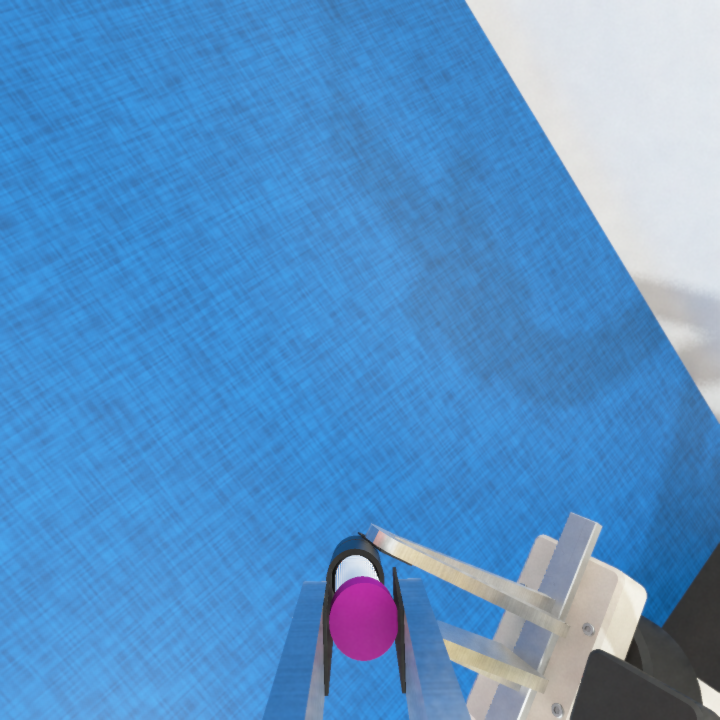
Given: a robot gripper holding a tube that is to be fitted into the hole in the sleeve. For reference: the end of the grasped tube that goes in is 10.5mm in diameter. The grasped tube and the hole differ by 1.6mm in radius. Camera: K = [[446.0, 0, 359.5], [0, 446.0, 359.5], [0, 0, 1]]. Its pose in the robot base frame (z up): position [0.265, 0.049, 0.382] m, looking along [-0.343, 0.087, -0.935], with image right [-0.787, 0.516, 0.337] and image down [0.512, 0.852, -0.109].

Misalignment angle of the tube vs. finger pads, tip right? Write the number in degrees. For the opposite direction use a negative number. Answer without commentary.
-3
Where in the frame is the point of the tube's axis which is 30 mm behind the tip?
[361, 608]
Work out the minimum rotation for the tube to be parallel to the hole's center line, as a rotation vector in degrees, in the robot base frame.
[1, 3, 1]
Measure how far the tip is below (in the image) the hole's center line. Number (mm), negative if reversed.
-3
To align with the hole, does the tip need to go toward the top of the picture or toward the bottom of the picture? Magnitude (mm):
Down, 3 mm
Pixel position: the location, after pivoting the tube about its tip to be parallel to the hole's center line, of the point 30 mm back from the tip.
[354, 610]
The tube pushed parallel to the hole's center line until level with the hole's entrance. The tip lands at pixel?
[355, 568]
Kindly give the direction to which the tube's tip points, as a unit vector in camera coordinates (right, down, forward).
[-0.05, 0.26, 0.97]
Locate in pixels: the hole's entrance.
[355, 580]
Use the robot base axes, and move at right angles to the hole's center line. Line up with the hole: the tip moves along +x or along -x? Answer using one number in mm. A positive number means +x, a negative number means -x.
+2
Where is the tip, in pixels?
[355, 576]
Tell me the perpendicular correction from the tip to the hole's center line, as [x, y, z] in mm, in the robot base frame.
[1.9, 2.3, 0.3]
